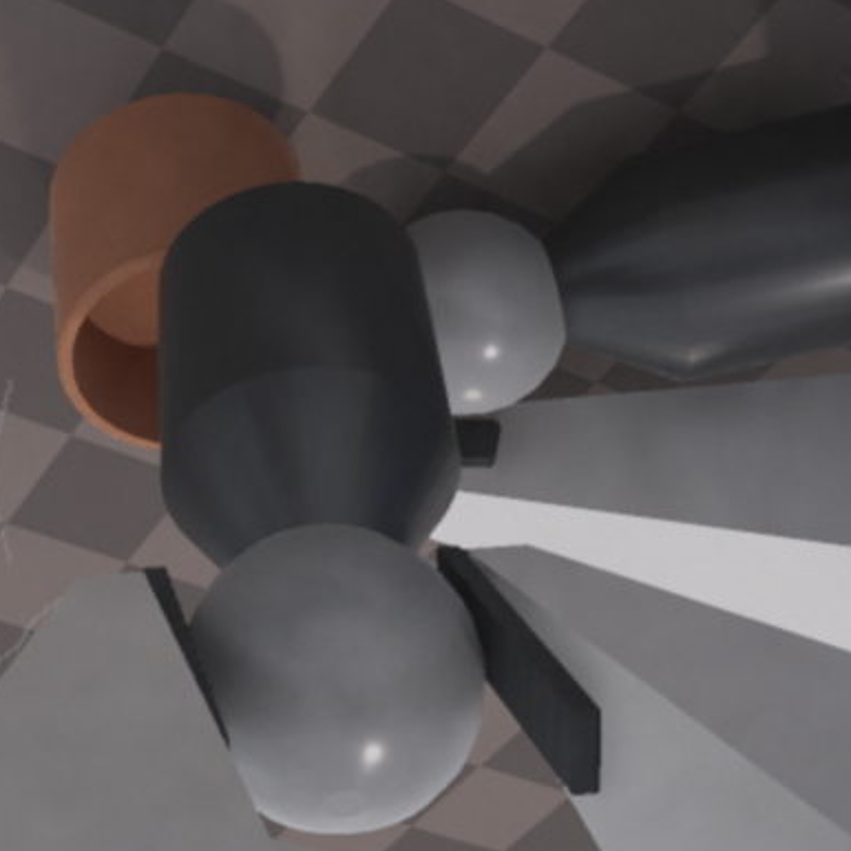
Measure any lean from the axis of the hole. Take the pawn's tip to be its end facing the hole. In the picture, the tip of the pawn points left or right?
right
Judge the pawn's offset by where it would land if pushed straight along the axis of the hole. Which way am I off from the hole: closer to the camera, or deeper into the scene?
Closer to the camera.
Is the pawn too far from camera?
No
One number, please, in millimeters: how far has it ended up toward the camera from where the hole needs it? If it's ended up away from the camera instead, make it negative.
+9.4 mm
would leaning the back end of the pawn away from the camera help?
yes
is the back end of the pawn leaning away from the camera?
no
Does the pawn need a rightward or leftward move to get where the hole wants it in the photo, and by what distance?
Leftward, 9.7 mm
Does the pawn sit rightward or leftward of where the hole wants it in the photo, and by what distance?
Rightward, 9.7 mm
